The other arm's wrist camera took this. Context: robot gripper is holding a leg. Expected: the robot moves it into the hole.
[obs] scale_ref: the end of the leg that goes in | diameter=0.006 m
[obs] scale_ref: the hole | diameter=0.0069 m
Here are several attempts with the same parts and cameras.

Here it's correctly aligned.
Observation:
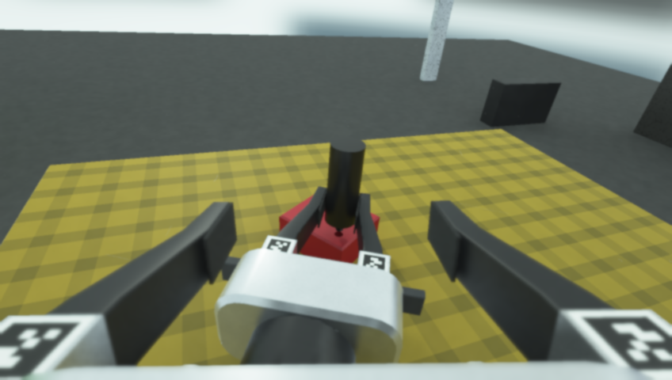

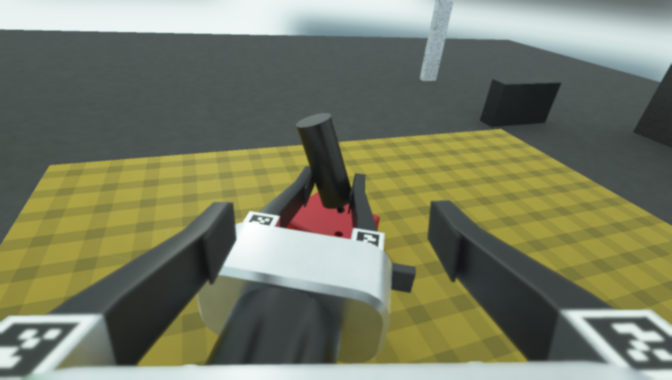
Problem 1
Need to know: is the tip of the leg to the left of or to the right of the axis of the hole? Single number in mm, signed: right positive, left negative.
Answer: 0
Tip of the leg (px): (341, 211)
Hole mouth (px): (338, 234)
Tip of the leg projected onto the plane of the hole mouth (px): (338, 234)
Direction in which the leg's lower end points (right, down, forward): [0.26, 0.85, 0.45]

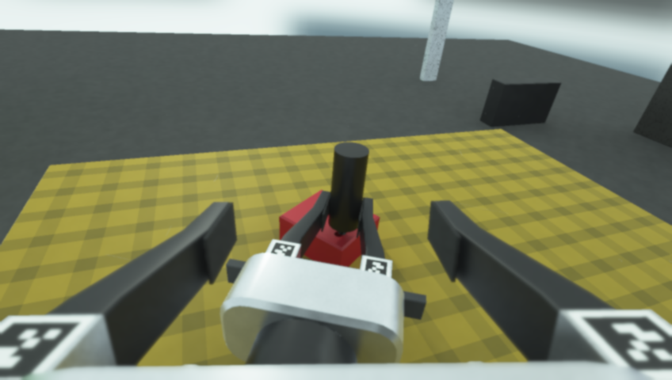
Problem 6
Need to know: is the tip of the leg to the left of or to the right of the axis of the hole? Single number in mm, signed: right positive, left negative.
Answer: 3
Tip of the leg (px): (342, 233)
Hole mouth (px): (338, 234)
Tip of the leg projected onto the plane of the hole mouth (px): (342, 233)
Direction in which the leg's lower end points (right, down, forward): [-0.08, 0.84, 0.53]

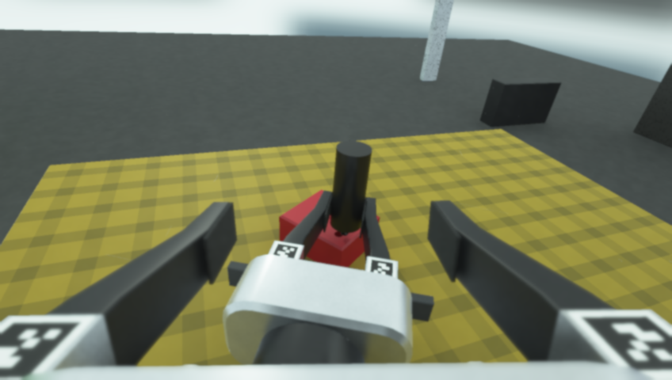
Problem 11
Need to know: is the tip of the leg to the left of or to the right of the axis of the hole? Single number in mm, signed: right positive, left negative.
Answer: 4
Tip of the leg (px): (344, 233)
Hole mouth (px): (338, 234)
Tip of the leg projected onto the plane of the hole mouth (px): (344, 236)
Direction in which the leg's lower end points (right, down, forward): [-0.08, 0.84, 0.53]

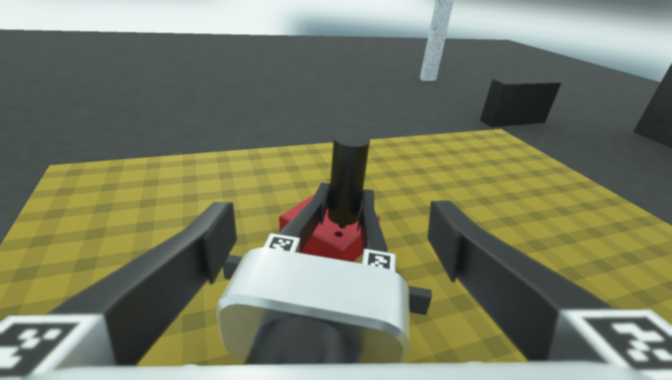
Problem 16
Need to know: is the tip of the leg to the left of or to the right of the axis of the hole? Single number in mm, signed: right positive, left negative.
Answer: 2
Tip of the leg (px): (342, 226)
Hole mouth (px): (338, 234)
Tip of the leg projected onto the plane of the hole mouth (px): (341, 236)
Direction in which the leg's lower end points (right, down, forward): [-0.08, 0.84, 0.53]

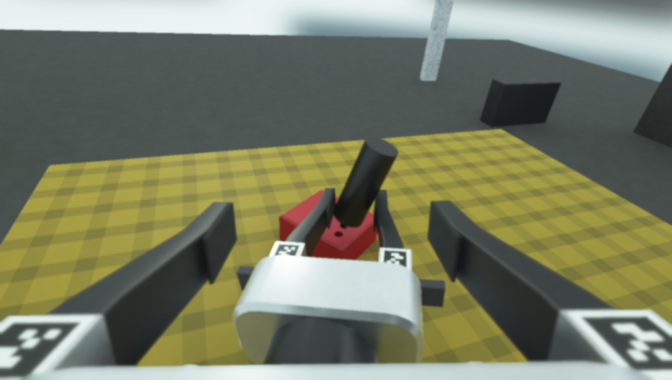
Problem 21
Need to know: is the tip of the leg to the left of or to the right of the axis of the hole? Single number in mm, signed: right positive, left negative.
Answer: 3
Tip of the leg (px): (343, 226)
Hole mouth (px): (338, 234)
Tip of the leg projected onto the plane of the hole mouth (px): (342, 235)
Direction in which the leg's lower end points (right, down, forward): [-0.34, 0.78, 0.52]

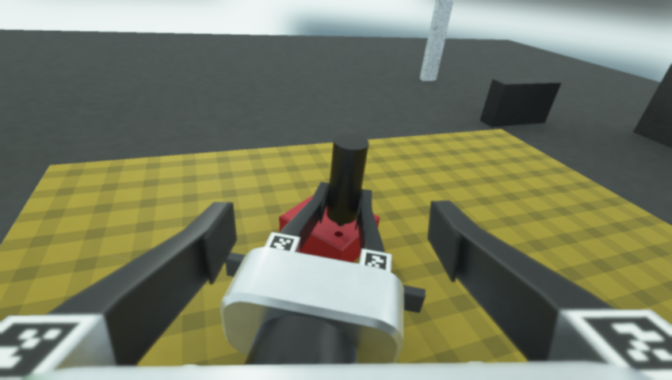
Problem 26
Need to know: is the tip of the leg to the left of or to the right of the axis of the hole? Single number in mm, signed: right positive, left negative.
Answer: 1
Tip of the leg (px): (340, 224)
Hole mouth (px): (338, 234)
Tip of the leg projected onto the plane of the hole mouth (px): (339, 230)
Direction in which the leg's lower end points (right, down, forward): [-0.09, 0.82, 0.57]

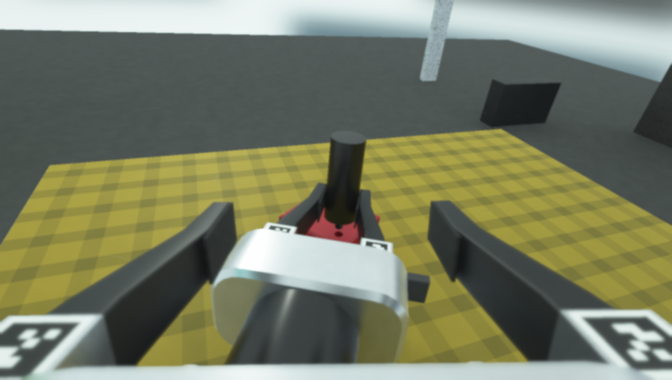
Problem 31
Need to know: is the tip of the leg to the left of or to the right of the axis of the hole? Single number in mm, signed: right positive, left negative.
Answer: 0
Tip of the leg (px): (338, 227)
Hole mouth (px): (338, 234)
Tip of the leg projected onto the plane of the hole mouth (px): (337, 236)
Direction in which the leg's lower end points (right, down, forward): [-0.09, 0.87, 0.48]
